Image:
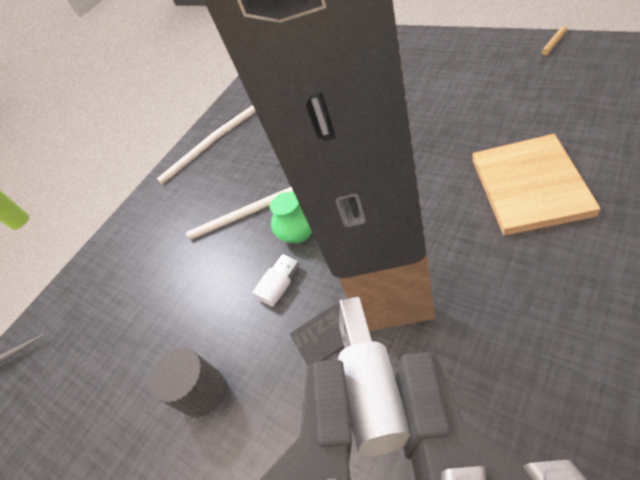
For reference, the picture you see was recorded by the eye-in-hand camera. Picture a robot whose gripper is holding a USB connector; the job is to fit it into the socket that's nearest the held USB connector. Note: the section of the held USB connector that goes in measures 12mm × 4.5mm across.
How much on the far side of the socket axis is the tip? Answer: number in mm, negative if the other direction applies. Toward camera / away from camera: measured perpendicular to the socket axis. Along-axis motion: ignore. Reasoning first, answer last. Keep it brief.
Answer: Tip at [348, 311], socket at [350, 211]
Gap along the axis ≈ 39.6 mm
Pushed straight in, it lands at [332, 192]
Its miss has a component of 21.7 px to the near side
Scale that way ≈ 2.23 px/mm
Offset = 21.7 / 2.23 = 9.7 mm
Final answer: -9.7

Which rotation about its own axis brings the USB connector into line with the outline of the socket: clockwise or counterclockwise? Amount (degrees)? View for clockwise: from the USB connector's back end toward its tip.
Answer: 14° counterclockwise

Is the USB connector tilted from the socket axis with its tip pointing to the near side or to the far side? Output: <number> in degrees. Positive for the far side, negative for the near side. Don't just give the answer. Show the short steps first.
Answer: If it were straight, the USB connector would be seen about 62° from end-on
It's seen about 61° from end-on
Its back end leans 62 - 61 = 1° to the near side, so its tip points to the far side
Final answer: 1

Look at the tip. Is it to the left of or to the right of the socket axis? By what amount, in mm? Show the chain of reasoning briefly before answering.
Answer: Tip at [348, 311], socket at [350, 211]
Gap along the axis ≈ 39.6 mm
Pushed straight in, it lands at [332, 192]
Its miss has a component of 15.2 px left
Scale that way ≈ 3.31 px/mm
Offset = 15.2 / 3.31 = 4.6 mm
Final answer: 4.6 mm left

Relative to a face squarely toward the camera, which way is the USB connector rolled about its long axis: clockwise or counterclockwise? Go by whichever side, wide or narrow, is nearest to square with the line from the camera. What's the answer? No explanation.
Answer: clockwise

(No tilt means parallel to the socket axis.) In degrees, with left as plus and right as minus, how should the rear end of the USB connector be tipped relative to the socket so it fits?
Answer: +6°

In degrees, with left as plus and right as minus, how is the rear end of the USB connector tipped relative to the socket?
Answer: -6°
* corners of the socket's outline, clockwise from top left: [338, 199], [355, 195], [362, 221], [347, 225]
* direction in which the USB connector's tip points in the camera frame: [-0.18, -0.76, 0.62]
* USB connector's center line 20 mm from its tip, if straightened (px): [359, 395]
